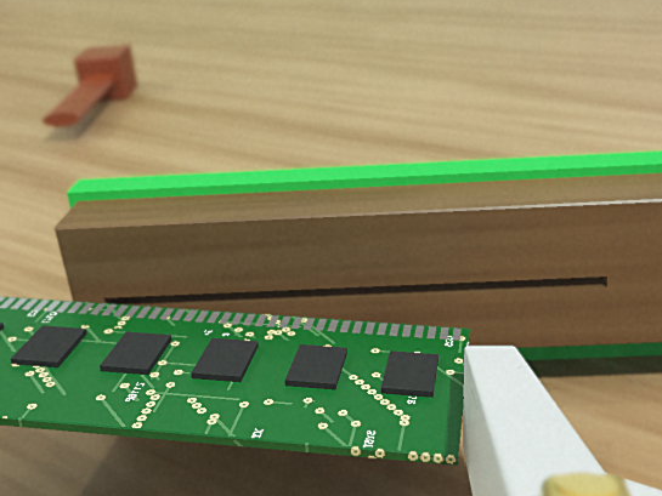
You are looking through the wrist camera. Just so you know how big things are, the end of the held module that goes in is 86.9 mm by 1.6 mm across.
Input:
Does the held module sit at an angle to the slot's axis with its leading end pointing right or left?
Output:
Right
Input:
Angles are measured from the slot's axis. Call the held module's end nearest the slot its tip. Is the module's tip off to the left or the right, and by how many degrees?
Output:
The right, 6°
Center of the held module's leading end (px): [209, 314]
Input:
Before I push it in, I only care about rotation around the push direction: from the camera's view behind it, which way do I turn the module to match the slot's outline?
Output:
Counterclockwise
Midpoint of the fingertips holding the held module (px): [156, 393]
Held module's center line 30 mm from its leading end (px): [140, 423]
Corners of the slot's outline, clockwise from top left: [112, 297], [598, 276], [597, 287], [115, 308]
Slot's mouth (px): [352, 292]
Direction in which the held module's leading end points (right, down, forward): [0.13, -0.44, 0.89]
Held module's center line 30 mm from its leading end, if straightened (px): [163, 423]
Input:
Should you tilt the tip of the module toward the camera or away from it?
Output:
away
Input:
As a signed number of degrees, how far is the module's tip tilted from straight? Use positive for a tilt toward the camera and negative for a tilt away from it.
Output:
+2°
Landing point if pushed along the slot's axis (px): [217, 295]
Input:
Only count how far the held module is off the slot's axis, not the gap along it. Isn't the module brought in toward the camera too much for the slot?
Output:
No
